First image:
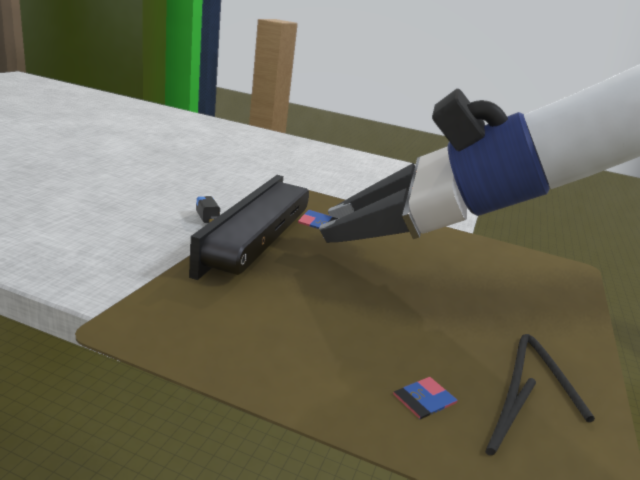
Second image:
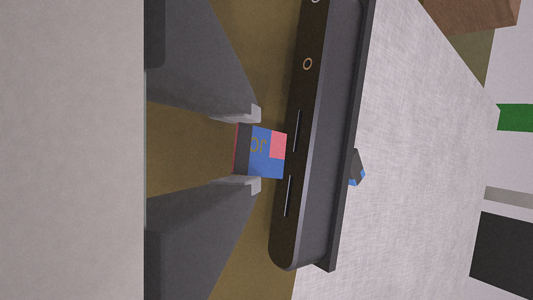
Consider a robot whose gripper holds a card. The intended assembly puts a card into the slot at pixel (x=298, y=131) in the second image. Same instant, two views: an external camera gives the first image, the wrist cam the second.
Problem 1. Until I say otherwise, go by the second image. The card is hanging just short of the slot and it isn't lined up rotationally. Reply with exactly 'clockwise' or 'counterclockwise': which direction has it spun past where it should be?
counterclockwise
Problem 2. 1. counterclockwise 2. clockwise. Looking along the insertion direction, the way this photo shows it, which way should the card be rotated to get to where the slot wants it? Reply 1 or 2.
2
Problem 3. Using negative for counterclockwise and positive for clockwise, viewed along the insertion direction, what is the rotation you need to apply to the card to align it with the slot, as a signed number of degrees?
+7.4°
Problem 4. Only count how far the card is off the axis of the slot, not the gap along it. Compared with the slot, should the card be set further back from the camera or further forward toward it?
Further back
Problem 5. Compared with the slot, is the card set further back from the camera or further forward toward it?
Further forward
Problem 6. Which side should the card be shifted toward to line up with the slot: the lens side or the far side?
the far side
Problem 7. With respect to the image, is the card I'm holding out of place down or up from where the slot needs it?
down
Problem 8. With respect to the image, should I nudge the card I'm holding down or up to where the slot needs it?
up
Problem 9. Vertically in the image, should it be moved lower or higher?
Higher
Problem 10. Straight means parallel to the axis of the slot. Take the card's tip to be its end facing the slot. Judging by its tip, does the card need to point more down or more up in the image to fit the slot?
up
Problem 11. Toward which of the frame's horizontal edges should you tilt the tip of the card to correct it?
Toward the top edge
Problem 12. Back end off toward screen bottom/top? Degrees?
Toward screen top, 4.2°
